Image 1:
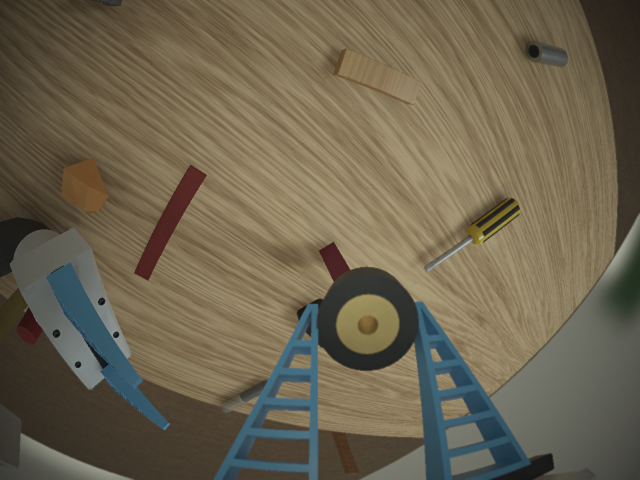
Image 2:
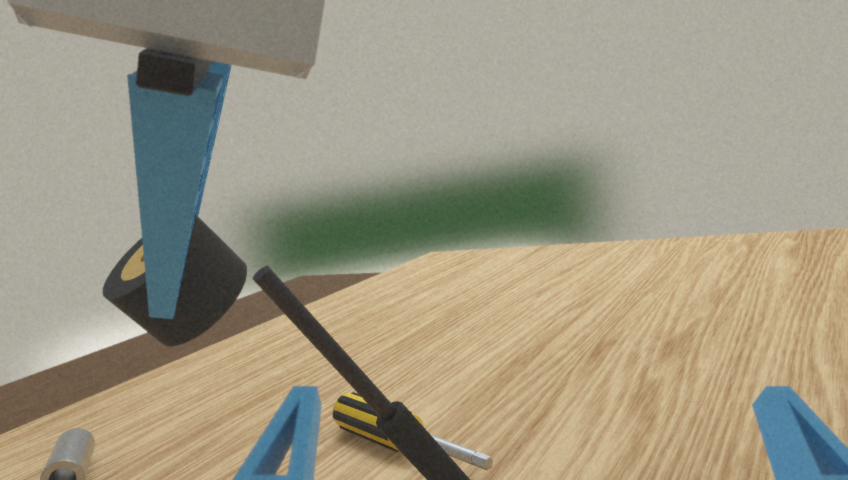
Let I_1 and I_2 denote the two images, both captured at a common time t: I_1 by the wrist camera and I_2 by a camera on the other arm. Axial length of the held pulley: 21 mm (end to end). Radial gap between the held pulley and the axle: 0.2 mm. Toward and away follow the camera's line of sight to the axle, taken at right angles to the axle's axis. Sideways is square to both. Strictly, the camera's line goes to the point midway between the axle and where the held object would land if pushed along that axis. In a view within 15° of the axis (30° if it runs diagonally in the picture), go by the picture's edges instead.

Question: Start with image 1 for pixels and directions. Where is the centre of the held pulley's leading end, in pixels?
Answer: x=366, y=308

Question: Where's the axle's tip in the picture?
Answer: x=371, y=345

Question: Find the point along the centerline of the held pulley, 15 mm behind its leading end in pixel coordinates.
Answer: x=367, y=319

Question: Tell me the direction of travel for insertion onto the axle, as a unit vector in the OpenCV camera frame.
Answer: [0.02, -0.03, 1.00]

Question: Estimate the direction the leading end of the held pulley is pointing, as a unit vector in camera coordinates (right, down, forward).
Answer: [0.13, -0.02, 0.99]

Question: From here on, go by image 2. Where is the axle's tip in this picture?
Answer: x=260, y=272

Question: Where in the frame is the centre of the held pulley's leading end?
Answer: x=204, y=302

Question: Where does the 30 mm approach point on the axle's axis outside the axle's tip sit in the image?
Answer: x=186, y=191

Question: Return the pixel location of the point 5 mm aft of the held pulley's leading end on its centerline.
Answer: x=192, y=291

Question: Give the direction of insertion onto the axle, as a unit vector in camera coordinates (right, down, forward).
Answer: [0.53, 0.73, 0.43]

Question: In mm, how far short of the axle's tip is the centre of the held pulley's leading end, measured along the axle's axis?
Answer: 3.6 mm

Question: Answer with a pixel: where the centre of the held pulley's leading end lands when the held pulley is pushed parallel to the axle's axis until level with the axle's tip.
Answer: x=213, y=311

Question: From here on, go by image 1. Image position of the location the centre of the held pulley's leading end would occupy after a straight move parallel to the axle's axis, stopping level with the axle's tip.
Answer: x=364, y=305

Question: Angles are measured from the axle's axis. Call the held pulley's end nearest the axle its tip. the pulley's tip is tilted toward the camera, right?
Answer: no

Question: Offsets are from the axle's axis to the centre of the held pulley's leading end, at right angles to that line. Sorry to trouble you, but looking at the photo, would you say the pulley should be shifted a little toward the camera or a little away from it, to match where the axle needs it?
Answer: away

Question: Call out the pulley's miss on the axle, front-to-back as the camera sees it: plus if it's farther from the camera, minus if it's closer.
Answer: -16.0 mm
